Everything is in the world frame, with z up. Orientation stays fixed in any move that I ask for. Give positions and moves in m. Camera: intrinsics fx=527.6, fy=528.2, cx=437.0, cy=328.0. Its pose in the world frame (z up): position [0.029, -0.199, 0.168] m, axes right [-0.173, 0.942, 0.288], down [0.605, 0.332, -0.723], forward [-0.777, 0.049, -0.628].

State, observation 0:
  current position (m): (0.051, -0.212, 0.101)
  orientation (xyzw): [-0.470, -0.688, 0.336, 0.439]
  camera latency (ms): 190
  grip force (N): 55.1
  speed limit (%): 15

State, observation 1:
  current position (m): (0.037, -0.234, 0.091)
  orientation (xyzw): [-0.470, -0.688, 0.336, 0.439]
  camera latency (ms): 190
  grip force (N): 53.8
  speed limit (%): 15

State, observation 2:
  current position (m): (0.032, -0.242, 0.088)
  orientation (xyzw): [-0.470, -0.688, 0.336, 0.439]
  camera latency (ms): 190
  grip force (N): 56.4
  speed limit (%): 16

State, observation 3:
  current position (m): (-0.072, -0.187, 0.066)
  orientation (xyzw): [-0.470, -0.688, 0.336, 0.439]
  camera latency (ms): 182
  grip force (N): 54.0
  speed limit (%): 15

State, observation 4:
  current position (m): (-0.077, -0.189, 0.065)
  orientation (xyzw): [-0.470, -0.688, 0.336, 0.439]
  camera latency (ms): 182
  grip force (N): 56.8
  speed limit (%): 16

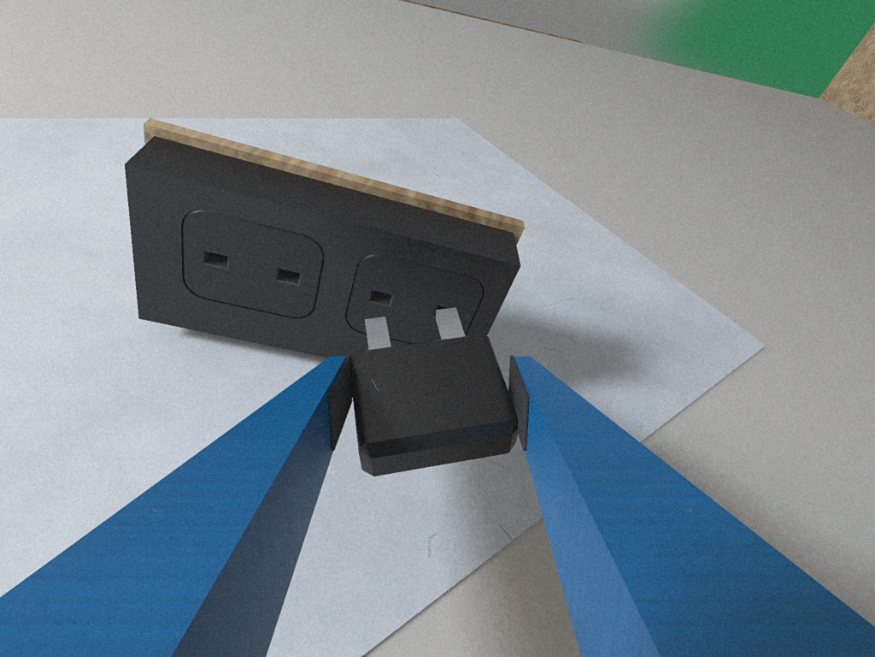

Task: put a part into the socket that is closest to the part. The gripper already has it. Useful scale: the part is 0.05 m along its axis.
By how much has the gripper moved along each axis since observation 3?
(-0.005, -0.002, -0.001)
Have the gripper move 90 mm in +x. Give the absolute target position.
(0.013, -0.189, 0.065)
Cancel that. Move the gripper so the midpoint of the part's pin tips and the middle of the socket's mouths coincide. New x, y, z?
(-0.087, -0.189, 0.061)
